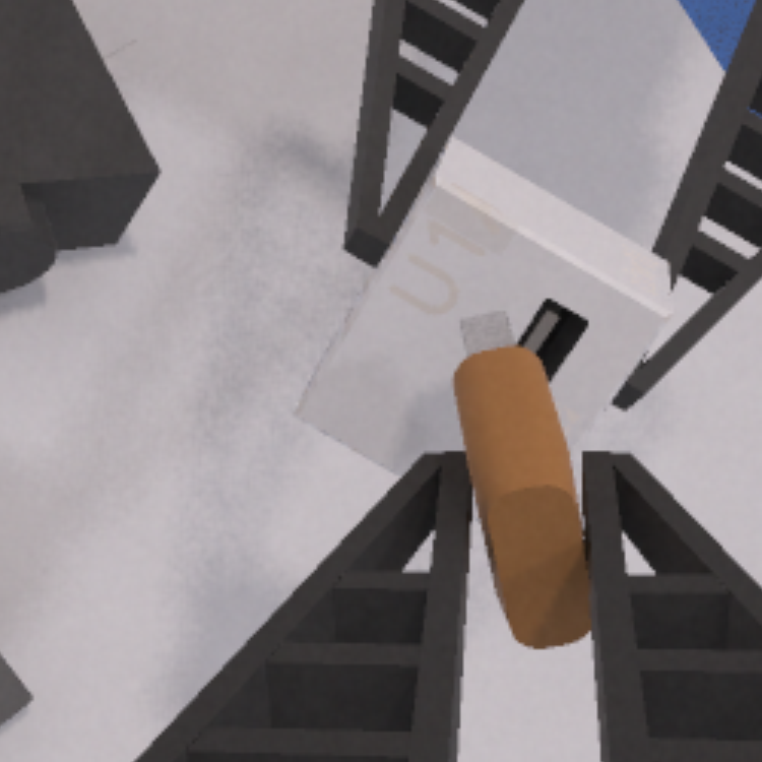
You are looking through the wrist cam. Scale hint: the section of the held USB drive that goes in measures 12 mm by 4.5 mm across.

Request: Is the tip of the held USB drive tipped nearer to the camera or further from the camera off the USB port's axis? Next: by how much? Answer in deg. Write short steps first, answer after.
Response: Tip at (493, 368)
30 mm back along its center line: (539, 557)
If it were straight, that would be at (462, 520)
The difference has a component of 27.3 px further from the camera
At about 11.4 px/mm, that's 27.3 / 11.4 = 2.4 mm
Its back end leans asin(2.4 / 30) = 5° that way, so its tip points nearer to the camera
Answer: 5° nearer
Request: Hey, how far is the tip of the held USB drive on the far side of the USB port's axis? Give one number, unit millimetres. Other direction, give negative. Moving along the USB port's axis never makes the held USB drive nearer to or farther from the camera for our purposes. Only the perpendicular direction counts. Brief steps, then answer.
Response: Tip at (493, 368), USB port at (535, 359)
Gap along the axis ≈ 6.0 mm
Pushed straight in, it lands at (497, 344)
Its miss has a component of 8.6 px nearer to the camera
Scale that way ≈ 9.36 px/mm
Offset = 8.6 / 9.36 = 0.9 mm
Answer: -0.9
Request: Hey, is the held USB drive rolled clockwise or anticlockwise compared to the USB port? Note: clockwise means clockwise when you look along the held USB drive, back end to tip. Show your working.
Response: Across its tip, its midline runs from (469, 372) to (516, 363)
Matched to the USB port, that would run from (472, 358) to (513, 377)
So it's rolled about 41° anticlockwise
Answer: anticlockwise
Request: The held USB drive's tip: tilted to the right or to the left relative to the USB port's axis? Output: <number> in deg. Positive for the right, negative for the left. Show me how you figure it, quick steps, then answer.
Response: Tip at (493, 368)
30 mm back along its center line: (539, 557)
If it were straight, that would be at (462, 520)
The difference has a component of 82.6 px to the right
At about 13.17 px/mm, that's 82.6 / 13.17 = 6.3 mm
Its back end leans asin(6.3 / 30) = 12° that way, so its tip points to the left
Answer: -12
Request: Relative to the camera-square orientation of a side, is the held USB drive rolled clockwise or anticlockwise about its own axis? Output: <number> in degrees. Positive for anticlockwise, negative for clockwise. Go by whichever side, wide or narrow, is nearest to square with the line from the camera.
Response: -2
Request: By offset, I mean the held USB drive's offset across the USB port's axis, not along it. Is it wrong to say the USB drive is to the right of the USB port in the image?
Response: Yes
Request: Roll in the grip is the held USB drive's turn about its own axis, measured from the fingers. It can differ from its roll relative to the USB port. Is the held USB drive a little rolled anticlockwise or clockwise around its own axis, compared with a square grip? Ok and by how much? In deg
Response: 9° anticlockwise
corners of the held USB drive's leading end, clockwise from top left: (458, 318), (505, 308), (526, 416), (480, 425)
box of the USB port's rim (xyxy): [481, 296, 591, 420]
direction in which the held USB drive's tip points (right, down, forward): [-0.03, -0.48, 0.88]
